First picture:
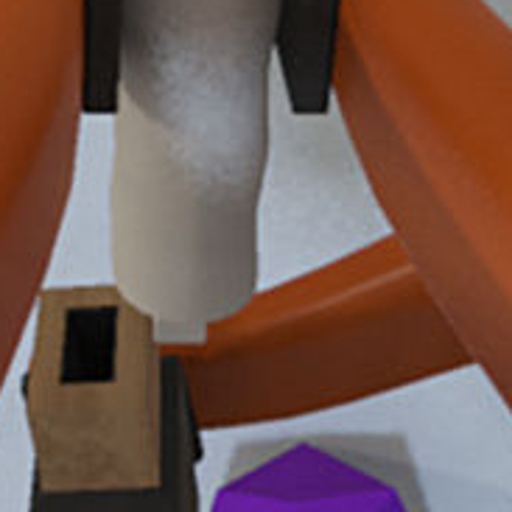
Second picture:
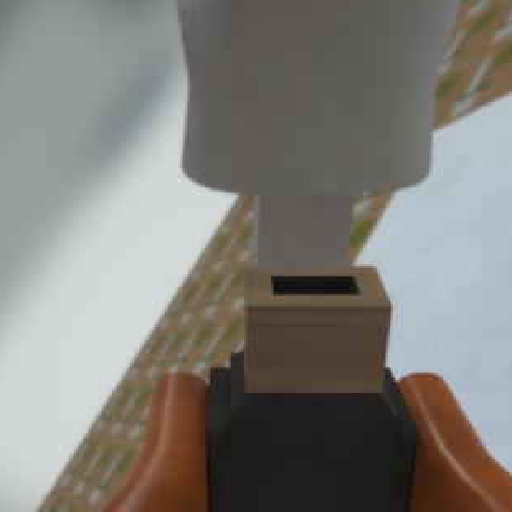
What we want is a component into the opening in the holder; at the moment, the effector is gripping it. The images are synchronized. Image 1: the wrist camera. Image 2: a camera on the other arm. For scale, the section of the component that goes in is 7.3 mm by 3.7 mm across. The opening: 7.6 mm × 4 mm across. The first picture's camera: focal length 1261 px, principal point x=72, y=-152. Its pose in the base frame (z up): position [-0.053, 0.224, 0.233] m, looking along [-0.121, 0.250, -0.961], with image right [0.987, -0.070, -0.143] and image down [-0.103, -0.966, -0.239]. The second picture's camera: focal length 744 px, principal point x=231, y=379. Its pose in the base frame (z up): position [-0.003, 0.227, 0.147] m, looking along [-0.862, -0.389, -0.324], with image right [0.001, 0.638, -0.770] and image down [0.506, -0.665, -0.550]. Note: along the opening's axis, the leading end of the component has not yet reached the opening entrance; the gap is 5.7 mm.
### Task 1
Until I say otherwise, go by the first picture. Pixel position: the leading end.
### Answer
x=176, y=308
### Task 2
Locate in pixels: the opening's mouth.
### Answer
x=89, y=343
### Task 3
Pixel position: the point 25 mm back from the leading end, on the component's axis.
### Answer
x=189, y=41
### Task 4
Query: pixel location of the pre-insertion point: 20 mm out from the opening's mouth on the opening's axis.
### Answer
x=52, y=151
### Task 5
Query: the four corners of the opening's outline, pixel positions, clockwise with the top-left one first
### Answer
x=68, y=310, x=115, y=307, x=111, y=379, x=62, y=381
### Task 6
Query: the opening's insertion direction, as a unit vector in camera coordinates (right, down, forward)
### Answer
[0.15, 0.90, 0.42]
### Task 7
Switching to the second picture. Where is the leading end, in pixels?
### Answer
x=298, y=258
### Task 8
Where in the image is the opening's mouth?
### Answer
x=314, y=285
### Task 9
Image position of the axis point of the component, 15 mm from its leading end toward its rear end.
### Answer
x=312, y=67
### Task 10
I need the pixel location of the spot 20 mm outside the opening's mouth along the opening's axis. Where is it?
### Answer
x=328, y=57
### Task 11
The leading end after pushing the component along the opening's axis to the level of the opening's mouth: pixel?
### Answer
x=295, y=321
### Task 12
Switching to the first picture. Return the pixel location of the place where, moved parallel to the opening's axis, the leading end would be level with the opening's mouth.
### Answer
x=184, y=361
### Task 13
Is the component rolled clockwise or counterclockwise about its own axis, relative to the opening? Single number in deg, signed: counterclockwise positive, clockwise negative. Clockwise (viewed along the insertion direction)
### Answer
3
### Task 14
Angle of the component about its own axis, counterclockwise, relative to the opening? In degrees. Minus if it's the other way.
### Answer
3
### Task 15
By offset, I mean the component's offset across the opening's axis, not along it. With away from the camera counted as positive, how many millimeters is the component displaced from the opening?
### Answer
-3.5 mm
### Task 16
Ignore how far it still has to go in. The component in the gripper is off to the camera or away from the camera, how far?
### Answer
To the camera, 3.5 mm.
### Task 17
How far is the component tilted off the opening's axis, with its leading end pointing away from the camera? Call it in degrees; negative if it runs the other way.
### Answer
1
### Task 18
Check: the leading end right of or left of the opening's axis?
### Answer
right
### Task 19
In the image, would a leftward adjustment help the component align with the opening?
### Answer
Yes
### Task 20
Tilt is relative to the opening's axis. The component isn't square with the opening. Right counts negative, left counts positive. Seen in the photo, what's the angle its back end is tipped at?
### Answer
-8°
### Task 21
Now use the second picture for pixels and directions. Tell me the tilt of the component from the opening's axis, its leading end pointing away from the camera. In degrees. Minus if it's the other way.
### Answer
8
